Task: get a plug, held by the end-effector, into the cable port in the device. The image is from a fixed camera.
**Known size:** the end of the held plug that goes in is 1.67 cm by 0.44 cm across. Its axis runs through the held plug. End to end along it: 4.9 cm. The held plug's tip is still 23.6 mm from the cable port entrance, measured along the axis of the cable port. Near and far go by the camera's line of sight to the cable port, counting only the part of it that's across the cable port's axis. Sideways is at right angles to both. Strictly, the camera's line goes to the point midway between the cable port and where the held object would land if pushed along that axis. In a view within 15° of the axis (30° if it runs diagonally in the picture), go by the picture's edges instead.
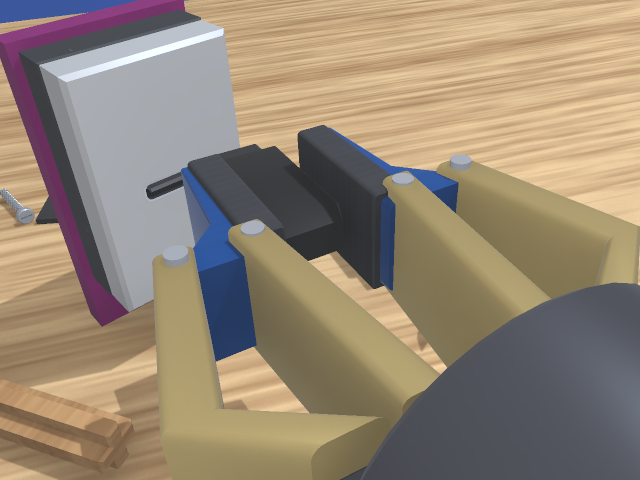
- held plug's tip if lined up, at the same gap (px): [213, 213]
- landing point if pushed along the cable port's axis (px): [187, 131]

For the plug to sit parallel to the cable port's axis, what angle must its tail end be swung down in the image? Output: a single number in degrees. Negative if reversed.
-9

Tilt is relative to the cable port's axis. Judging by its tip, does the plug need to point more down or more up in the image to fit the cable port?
down
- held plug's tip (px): [231, 157]
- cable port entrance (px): [171, 183]
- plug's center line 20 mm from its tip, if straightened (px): [274, 183]

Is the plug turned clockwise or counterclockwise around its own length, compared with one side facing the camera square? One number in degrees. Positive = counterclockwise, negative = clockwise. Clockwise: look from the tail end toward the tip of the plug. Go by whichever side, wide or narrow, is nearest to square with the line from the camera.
-31
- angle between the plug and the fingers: 0 deg
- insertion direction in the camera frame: [-0.65, -0.42, 0.63]

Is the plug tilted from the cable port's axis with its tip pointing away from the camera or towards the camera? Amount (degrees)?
8 deg away

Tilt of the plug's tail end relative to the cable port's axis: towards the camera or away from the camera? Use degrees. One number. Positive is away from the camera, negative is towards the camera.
-8
